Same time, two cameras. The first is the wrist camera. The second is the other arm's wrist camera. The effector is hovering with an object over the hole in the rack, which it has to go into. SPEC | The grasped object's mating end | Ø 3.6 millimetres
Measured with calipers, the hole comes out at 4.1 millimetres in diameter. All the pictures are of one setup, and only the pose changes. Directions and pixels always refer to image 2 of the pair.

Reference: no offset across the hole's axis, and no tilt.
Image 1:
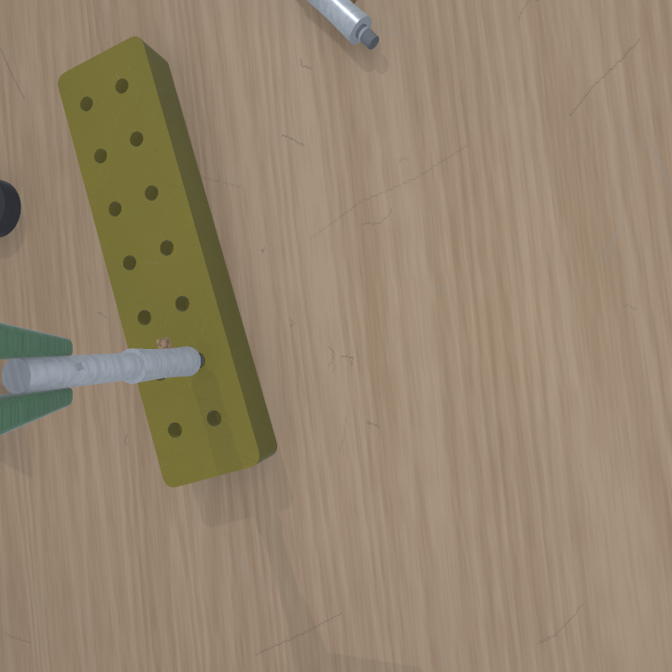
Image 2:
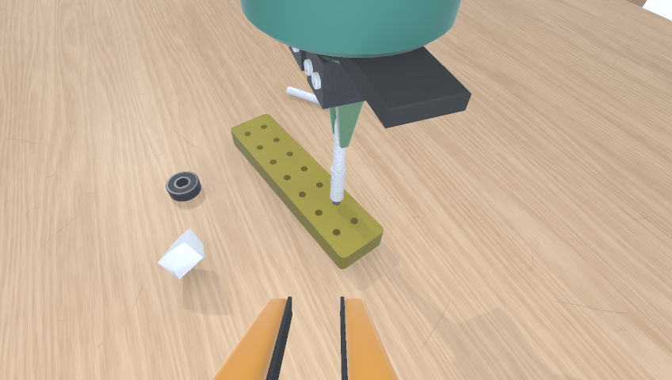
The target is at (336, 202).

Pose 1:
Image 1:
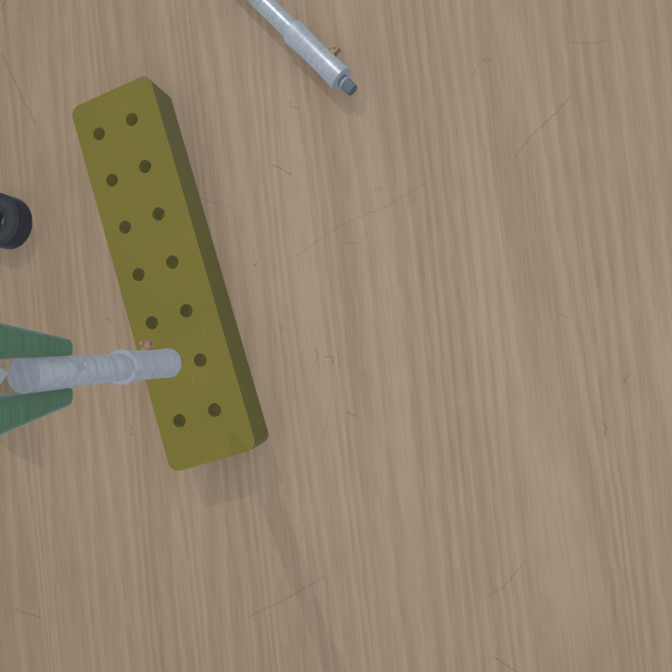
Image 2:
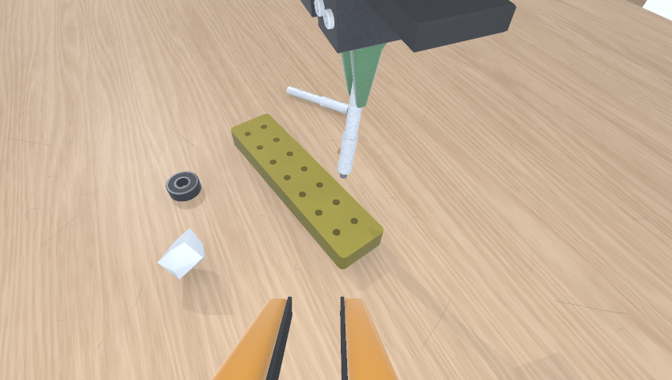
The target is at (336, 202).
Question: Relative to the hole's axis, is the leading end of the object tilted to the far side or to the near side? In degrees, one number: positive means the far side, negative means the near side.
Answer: -2
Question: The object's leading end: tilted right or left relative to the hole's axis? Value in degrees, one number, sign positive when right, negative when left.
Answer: -4
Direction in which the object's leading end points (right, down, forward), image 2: [-0.11, 0.66, 0.74]

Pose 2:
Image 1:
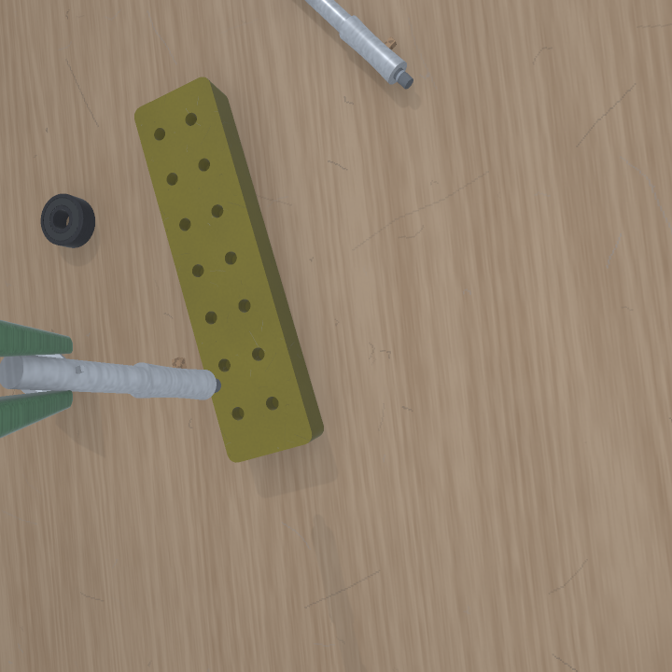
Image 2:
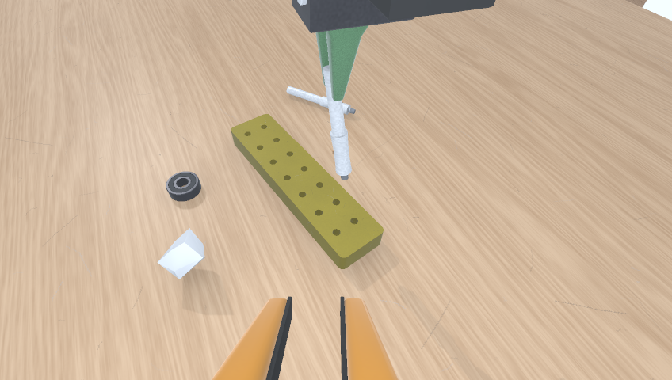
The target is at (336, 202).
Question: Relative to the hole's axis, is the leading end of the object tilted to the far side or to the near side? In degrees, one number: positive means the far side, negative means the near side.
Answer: -4
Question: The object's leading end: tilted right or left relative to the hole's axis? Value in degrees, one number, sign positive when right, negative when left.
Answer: 9
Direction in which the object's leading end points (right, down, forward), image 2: [0.11, 0.69, 0.71]

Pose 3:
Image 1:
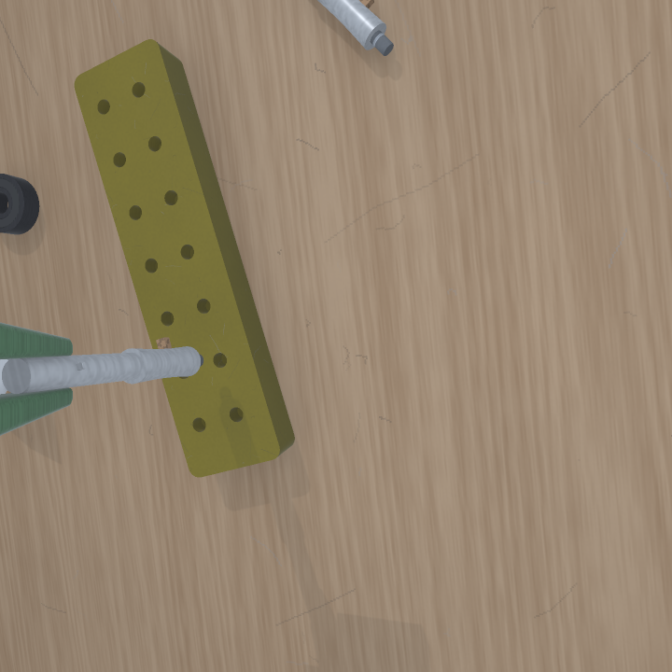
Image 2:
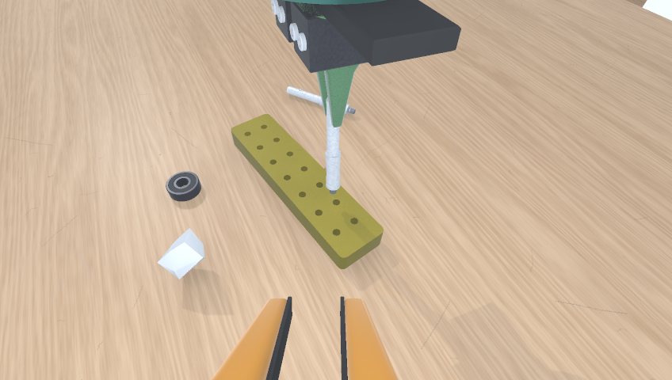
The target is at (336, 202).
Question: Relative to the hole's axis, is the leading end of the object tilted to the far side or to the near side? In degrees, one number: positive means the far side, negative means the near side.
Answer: -4
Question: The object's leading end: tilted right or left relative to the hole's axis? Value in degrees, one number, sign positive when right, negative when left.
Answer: 2
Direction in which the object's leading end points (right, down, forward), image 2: [-0.01, 0.69, 0.72]
